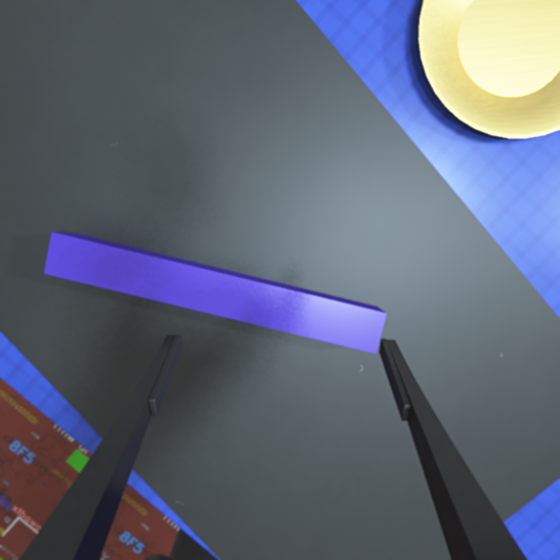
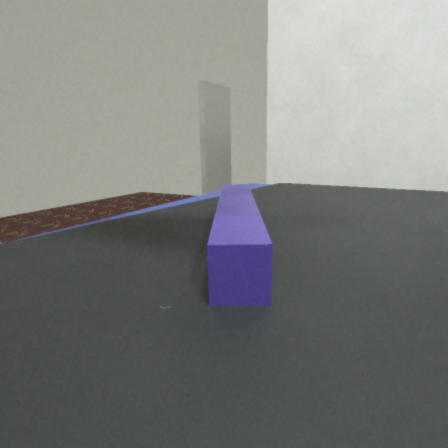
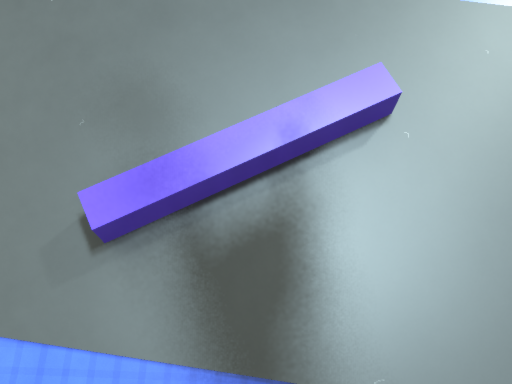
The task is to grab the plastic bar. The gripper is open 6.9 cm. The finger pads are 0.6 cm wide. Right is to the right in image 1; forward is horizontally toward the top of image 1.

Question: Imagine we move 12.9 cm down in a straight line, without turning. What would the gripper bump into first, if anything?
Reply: Nothing
